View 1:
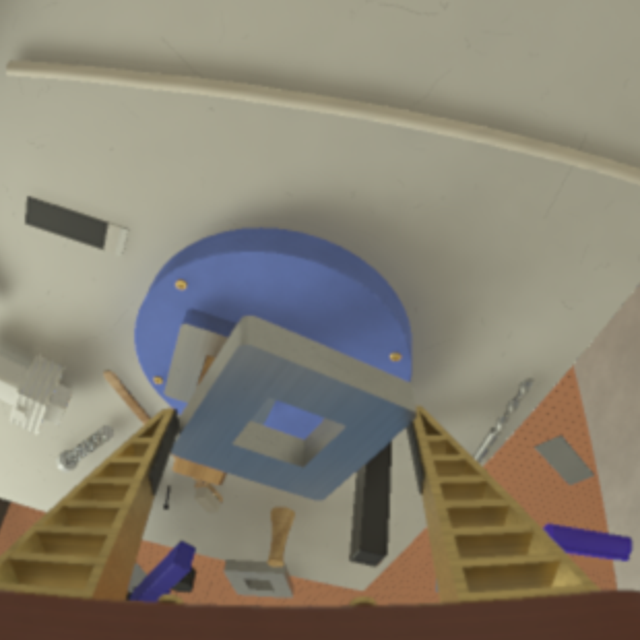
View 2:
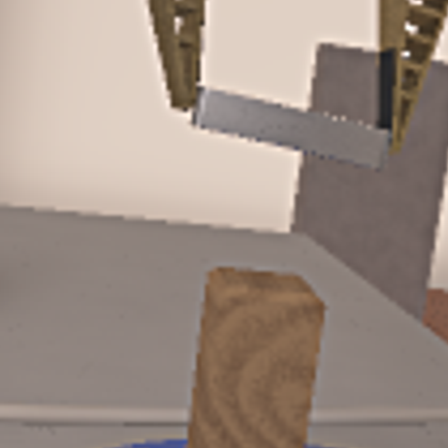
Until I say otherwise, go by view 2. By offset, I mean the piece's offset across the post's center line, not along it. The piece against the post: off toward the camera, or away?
away
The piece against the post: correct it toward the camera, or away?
toward the camera
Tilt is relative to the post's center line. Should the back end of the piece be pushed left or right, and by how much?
Left, 5°
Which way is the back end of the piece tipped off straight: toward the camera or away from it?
The back end is tipped away from the camera.
